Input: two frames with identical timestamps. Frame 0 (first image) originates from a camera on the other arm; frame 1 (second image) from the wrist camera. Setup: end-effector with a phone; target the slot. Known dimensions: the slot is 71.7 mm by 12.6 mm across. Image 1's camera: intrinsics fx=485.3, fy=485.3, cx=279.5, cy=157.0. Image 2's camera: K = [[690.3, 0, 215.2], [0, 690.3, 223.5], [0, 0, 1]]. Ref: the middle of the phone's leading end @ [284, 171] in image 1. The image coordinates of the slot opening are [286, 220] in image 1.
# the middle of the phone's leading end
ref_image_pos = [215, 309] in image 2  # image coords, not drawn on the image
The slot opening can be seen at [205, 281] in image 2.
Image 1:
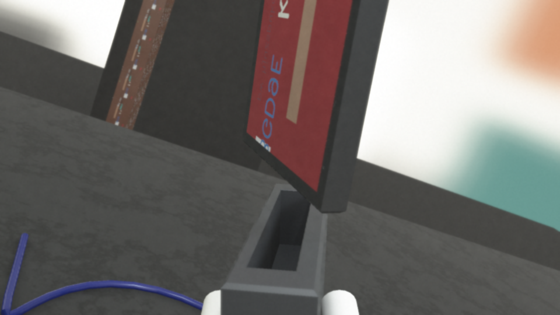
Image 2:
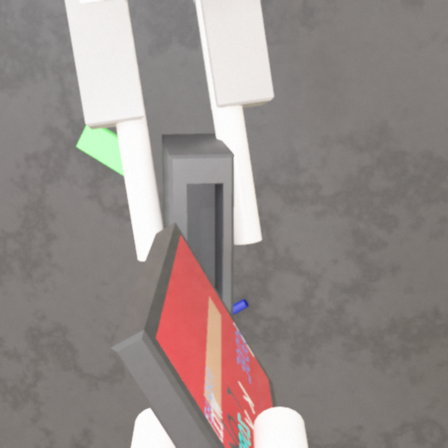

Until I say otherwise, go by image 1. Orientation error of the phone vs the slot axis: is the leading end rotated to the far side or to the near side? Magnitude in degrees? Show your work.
If it were straight, the phone would be seen about 76° from end-on
It's seen about 72° from end-on
Its tail end leans 76 - 72 = 4° to the near side, so its leading end points to the far side
Final answer: 4° to the far side
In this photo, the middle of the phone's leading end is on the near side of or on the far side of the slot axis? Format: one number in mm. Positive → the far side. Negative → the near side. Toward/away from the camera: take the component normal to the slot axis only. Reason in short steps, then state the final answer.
Image 1: leading end at [284, 171], slot at [286, 220]
Image 2: leading end at [215, 309], slot at [205, 281]
Let g be the gap along the axis, d the offset away from image 1's camera, and s the offset to the right in image 1
s ≈ -1.2 mm
In image 1 it looks 15.8 mm out along the axis: 0.94 g + 0.34 d = 15.8
In image 2 it looks 10.2 mm out along the axis: 0.37 g + 0.92 d - 0.17 s = 10.2
Solving: g = 15.1 mm, d = 4.8 mm
Final answer: 4.8
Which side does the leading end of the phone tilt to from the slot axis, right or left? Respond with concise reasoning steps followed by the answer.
Leading end at [284, 171]
50 mm back along its center line: [310, 13]
If it were straight, that would be at [289, 12]
The difference has a component of 21.0 px right
At about 3.33 px/mm, that's 21.0 / 3.33 = 6.3 mm
Its tail end leans asin(6.3 / 50) = 7° that way, so its leading end points left
Final answer: Left
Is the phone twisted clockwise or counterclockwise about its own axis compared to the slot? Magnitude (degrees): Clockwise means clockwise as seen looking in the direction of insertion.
30° counterclockwise
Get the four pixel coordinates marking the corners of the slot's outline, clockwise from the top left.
[281, 189], [312, 191], [295, 270], [246, 266]
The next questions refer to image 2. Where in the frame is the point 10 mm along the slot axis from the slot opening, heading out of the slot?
[208, 291]
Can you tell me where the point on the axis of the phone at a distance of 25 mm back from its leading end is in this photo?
[215, 336]
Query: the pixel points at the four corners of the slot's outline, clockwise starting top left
[187, 184], [223, 183], [222, 369], [189, 371]
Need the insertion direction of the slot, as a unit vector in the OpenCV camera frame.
[-0.13, -0.27, 0.95]
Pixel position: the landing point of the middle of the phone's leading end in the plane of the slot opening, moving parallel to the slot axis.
[210, 293]
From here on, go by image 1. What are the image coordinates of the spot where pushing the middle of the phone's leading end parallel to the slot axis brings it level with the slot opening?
[283, 215]
